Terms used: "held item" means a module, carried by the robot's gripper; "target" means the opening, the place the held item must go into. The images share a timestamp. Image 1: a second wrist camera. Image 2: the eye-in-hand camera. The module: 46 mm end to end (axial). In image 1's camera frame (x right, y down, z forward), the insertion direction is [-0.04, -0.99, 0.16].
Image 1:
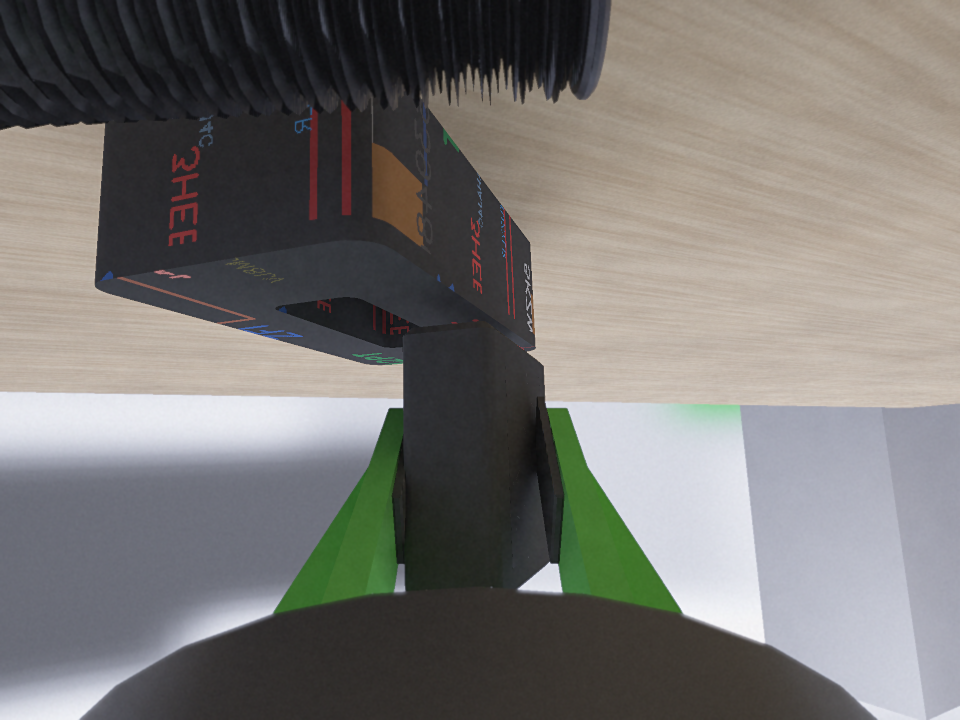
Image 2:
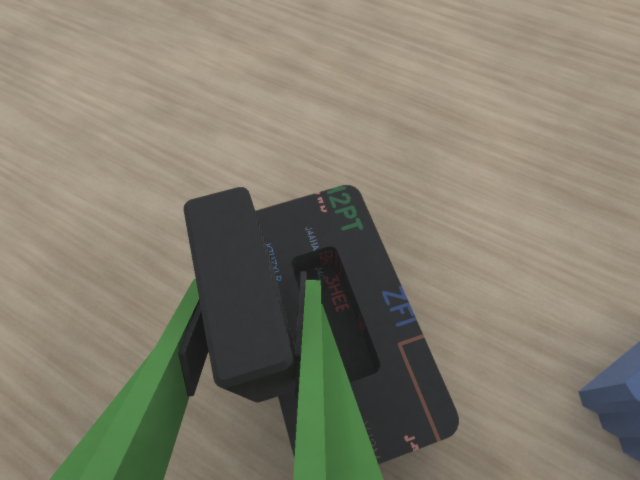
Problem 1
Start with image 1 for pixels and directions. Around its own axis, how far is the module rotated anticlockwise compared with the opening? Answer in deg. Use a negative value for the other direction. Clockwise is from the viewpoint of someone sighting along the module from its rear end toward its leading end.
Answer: -1
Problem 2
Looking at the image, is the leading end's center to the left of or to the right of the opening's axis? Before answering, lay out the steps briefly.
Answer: Leading end at x=483, y=346, opening at x=373, y=327
Gap along the axis ≈ 6.3 mm
Pushed straight in, it lands at x=481, y=316
Its miss has a component of 108.1 px to the right
Scale that way ≈ 4.8 px/mm
Offset = 108.1 / 4.8 = 22.5 mm
Answer: right
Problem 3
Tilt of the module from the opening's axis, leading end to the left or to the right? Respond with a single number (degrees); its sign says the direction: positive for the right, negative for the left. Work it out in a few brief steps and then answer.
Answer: Leading end at x=483, y=346
30 mm back along its center line: x=487, y=498
If it were straight, that would be at x=488, y=498
The difference has a component of 1.2 px to the left
At about 5.12 px/mm, that's 1.2 / 5.12 = 0.2 mm
Its rear end leans asin(0.2 / 30) = 0° that way
Answer: 0
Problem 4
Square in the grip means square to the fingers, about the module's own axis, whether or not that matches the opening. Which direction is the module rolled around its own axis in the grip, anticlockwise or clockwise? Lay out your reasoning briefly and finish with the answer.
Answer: Across its leading end, its midline runs from x=451, y=349 to x=515, y=343
Square in the fingers, that would run from x=449, y=347 to x=516, y=345
So it's rolled about 17° anticlockwise
Answer: anticlockwise
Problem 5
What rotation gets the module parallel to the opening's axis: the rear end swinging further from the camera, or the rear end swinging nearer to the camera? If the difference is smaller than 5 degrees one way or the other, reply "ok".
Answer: ok
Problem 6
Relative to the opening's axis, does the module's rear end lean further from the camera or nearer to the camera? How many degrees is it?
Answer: 0 degrees
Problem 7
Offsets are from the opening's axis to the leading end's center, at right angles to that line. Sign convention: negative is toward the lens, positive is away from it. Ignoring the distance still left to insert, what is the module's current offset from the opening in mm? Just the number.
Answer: -7.9
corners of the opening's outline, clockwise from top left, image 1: x=267, y=307, x=353, y=295, x=452, y=341, x=387, y=348
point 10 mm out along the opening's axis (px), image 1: x=374, y=373
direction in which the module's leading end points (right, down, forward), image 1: [-0.03, -0.99, 0.17]
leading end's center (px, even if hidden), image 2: x=262, y=323
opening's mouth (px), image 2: x=333, y=311
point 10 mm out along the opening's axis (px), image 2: x=333, y=302
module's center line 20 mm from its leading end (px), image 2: x=251, y=306
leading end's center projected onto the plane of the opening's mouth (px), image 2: x=264, y=328
